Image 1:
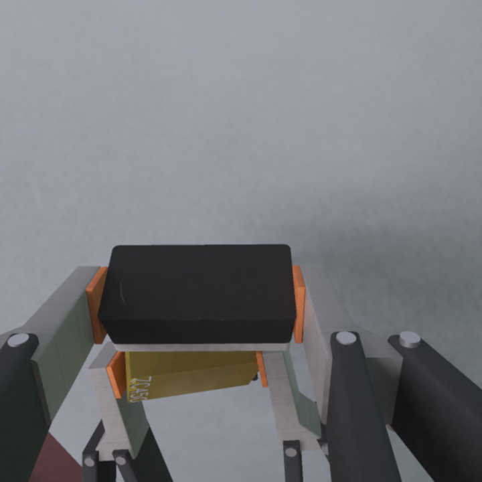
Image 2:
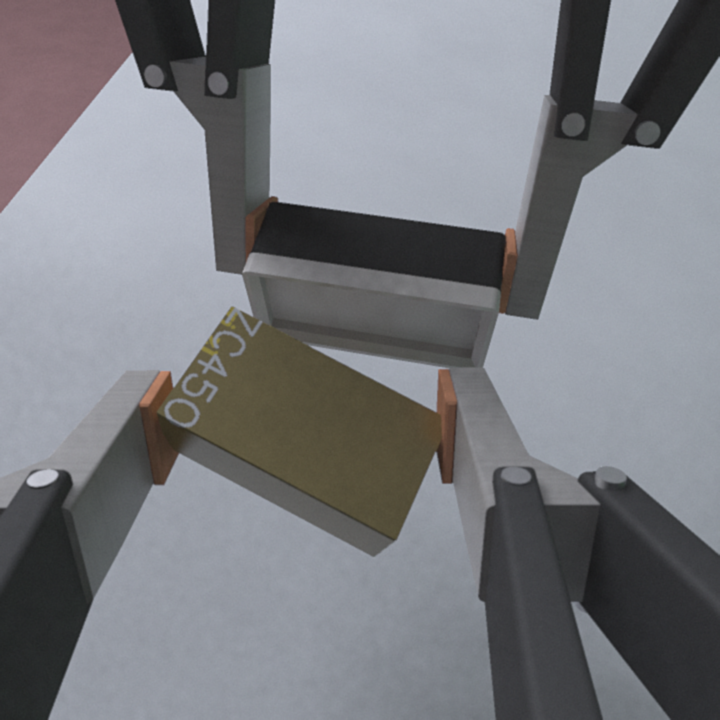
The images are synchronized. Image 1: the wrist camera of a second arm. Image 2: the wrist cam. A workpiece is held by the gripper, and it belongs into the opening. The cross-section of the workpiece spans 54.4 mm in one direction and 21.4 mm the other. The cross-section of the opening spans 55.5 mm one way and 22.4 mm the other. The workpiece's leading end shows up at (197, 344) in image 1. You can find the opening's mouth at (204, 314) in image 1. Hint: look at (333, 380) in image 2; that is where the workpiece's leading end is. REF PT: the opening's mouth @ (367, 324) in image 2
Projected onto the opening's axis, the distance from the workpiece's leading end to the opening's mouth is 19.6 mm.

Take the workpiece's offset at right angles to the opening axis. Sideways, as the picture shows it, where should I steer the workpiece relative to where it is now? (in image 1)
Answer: Further right
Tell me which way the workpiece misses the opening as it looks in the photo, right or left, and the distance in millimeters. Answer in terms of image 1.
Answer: Left, 5.0 millimeters
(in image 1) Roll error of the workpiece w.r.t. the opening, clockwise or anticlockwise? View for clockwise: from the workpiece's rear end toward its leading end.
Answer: Clockwise
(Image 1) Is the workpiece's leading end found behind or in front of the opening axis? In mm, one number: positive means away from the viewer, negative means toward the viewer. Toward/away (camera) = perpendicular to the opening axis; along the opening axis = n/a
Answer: -2.5
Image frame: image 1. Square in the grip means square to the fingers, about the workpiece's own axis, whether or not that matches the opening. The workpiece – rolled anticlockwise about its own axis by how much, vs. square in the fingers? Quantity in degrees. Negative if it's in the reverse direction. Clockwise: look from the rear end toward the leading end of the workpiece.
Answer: -12
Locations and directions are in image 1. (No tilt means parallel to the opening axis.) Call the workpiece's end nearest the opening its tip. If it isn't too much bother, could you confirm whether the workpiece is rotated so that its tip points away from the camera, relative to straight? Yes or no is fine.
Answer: No
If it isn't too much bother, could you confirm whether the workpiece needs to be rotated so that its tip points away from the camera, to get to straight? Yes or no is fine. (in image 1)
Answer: Yes
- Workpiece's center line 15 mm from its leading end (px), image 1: (191, 358)
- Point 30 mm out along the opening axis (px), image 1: (209, 347)
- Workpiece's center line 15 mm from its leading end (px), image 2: (303, 433)
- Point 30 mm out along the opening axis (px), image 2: (342, 429)
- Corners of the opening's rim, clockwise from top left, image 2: (256, 281), (483, 315), (470, 365), (268, 332)
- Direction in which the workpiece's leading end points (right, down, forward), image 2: [0.43, -0.78, 0.46]
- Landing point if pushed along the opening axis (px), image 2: (350, 314)
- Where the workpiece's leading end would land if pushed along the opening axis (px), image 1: (192, 322)
